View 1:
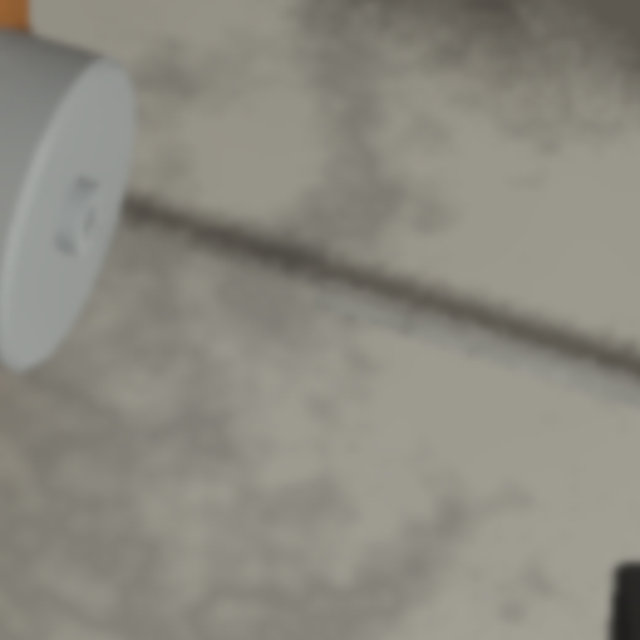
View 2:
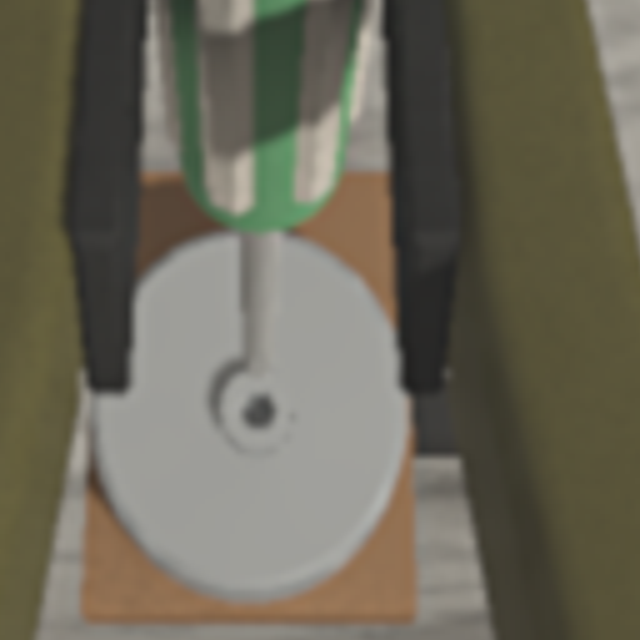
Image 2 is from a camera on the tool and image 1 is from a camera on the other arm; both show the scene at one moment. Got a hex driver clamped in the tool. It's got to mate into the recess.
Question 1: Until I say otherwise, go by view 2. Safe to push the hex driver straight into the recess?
Yes. It's lined up and straight, so guide it straight in.
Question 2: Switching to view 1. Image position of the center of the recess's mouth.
[91, 220]
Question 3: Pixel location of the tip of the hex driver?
[321, 293]
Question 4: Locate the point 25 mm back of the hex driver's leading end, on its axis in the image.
[549, 364]
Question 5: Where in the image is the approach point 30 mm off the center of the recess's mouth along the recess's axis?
[354, 301]
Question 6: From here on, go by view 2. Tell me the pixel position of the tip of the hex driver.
[258, 362]
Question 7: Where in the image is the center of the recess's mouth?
[257, 409]
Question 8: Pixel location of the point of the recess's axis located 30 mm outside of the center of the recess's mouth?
[256, 355]
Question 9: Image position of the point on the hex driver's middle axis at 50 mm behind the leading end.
[259, 241]
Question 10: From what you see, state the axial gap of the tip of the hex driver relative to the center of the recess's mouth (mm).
26.4 mm
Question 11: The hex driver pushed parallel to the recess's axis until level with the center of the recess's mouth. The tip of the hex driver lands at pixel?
[258, 409]
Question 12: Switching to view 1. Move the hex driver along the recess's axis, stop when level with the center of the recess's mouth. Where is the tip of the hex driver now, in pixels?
[90, 221]
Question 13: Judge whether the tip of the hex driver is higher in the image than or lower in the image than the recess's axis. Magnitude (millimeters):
lower, 0.1 mm
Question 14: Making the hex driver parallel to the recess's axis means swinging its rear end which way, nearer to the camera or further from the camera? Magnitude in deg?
0 degrees
